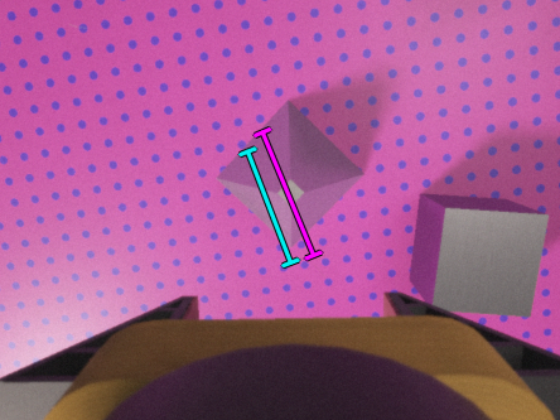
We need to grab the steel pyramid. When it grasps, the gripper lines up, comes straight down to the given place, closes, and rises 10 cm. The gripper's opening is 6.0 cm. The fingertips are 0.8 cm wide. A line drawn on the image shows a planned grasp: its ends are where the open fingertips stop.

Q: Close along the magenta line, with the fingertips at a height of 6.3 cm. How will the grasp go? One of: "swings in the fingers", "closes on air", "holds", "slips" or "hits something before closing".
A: slips
